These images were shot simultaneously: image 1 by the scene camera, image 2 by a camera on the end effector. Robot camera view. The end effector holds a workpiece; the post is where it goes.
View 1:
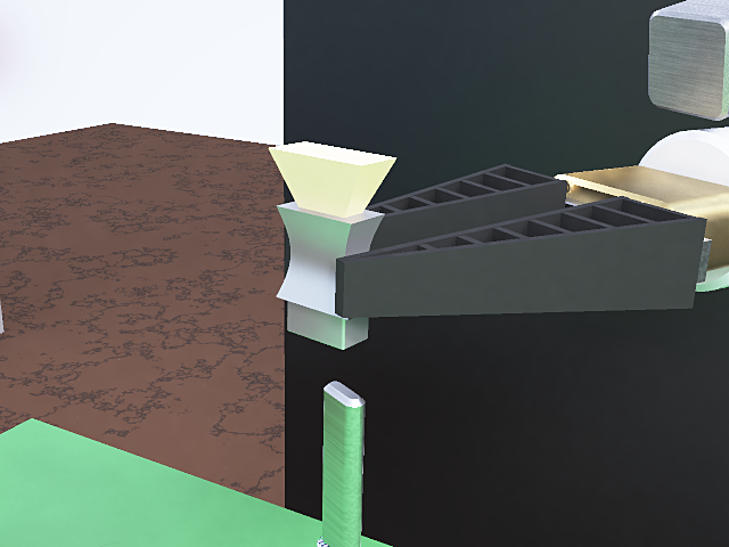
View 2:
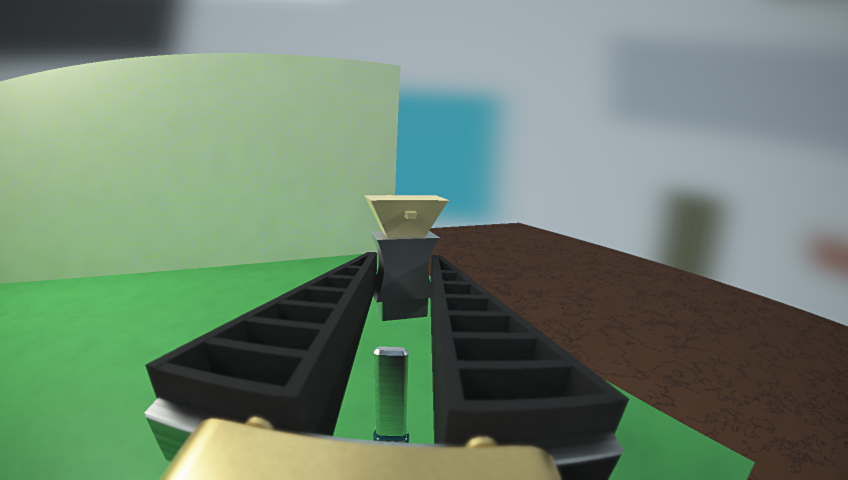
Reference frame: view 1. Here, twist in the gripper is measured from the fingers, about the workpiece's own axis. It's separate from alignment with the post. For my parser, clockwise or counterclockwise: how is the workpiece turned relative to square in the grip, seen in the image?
counterclockwise
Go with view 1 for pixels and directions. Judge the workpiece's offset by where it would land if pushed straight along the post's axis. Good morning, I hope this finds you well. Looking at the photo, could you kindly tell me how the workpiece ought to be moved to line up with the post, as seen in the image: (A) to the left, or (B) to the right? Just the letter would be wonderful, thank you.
B
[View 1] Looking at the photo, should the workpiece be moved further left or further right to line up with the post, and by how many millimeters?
Further right, 5 mm
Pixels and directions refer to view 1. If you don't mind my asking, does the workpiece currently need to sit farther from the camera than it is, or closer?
closer
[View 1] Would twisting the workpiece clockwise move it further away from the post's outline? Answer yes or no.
No
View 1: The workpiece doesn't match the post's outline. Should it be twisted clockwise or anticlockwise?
clockwise
